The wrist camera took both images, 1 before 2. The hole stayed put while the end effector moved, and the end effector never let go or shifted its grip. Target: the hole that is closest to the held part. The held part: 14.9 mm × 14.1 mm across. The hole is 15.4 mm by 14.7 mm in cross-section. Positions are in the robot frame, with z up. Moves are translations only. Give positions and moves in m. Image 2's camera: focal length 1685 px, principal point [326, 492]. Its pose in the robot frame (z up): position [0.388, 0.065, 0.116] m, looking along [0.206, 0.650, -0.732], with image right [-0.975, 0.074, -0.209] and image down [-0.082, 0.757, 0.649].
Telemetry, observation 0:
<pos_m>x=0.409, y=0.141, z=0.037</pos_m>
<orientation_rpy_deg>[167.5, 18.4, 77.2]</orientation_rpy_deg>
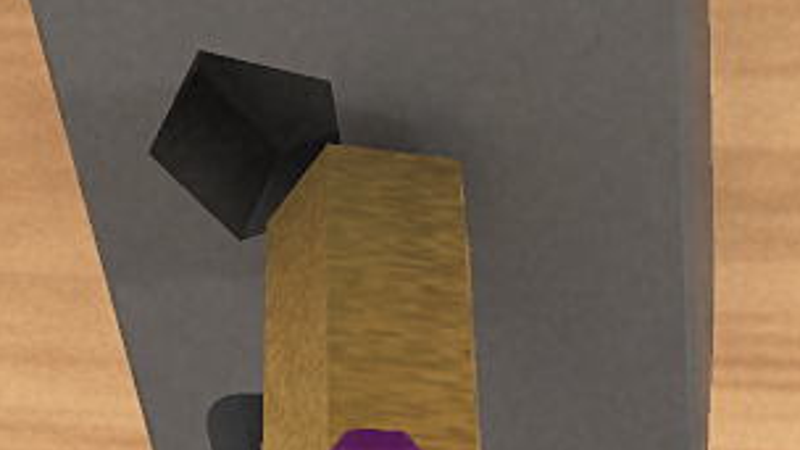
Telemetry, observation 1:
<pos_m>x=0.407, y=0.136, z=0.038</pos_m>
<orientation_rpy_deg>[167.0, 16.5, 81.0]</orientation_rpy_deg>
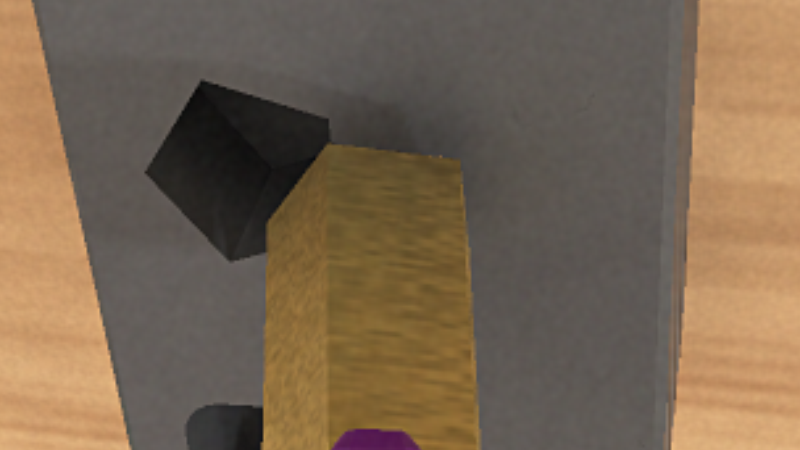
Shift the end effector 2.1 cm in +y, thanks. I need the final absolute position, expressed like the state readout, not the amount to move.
x=0.407, y=0.157, z=0.038

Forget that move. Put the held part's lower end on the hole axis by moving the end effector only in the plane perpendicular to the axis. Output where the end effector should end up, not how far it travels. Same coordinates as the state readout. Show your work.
Now at x=0.407, y=0.136, z=0.038
Move by x=0.010, y=0.000, z=0.000
x: 0.407 + 0.010 = 0.417
y: 0.136 + 0.000 = 0.136
z: 0.038 + 0.000 = 0.038
So: x=0.417, y=0.136, z=0.038

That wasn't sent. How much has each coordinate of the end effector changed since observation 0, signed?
x=-0.002, y=-0.005, z=0.001

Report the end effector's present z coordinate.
0.038 m

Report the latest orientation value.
[167.0, 16.5, 81.0]
